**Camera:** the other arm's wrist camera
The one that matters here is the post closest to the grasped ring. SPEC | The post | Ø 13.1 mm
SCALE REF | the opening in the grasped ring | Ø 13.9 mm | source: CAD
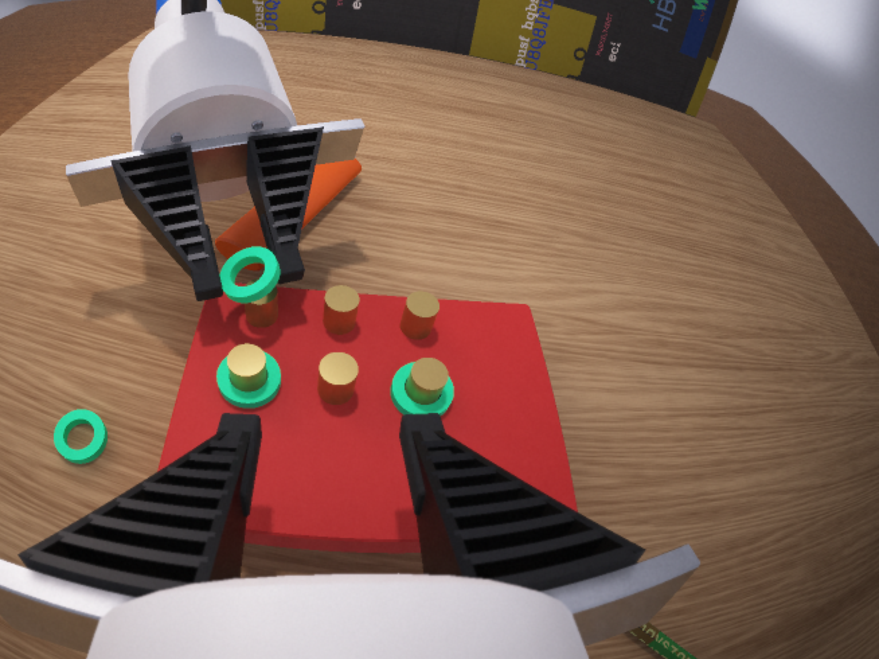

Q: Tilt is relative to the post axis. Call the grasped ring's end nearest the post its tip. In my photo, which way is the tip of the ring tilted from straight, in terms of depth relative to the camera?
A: Away from the camera
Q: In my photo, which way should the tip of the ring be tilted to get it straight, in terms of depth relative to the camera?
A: Toward the camera
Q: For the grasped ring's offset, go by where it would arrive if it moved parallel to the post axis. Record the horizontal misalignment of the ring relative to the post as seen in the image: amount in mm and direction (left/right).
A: 2.8 mm left
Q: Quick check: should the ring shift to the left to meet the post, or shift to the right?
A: It should shift to the right.
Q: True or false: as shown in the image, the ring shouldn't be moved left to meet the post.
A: True
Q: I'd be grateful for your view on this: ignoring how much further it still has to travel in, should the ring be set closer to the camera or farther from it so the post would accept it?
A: closer
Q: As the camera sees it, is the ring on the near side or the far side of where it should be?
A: the far side
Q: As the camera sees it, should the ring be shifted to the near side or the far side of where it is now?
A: the near side
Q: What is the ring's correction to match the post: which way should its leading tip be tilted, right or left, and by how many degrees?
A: Left, 19 degrees
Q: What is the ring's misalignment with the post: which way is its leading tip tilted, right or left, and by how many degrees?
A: Right, 19 degrees
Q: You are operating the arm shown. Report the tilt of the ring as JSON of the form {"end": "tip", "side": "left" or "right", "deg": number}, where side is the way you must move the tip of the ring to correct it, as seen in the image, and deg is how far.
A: {"end": "tip", "side": "left", "deg": 19}
